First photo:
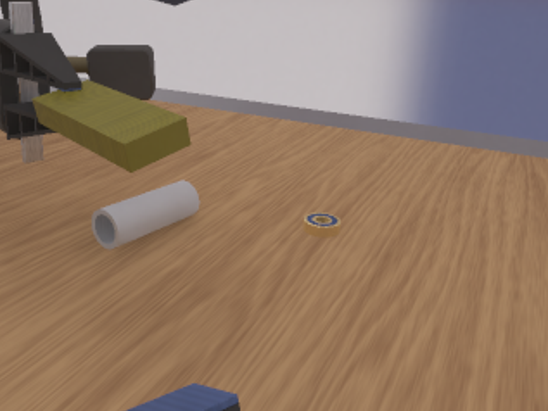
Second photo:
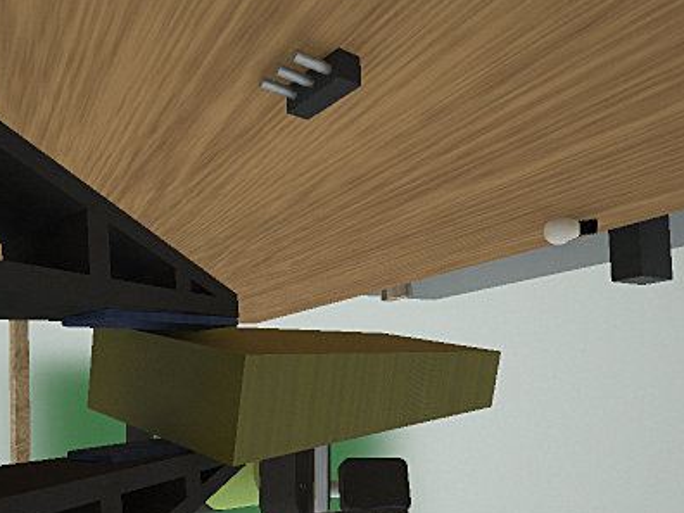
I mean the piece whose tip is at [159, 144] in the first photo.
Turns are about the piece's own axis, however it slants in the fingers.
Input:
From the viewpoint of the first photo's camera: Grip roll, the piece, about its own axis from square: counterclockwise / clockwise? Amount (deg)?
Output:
13.1° counterclockwise
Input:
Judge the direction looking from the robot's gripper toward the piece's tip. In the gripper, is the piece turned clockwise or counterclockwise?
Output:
Clockwise
